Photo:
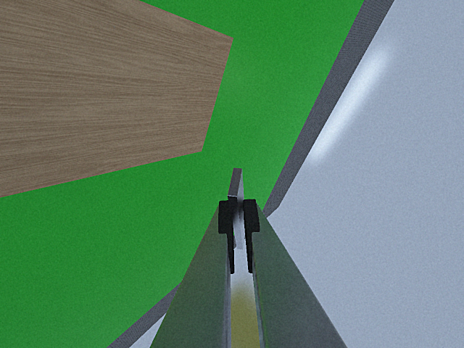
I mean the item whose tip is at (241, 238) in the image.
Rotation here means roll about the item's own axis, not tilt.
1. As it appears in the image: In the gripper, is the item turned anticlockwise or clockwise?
clockwise
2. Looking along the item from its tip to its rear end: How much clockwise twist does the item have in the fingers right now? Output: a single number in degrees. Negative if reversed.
-12
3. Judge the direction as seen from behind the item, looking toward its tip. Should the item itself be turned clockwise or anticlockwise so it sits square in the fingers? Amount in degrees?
12 deg anticlockwise
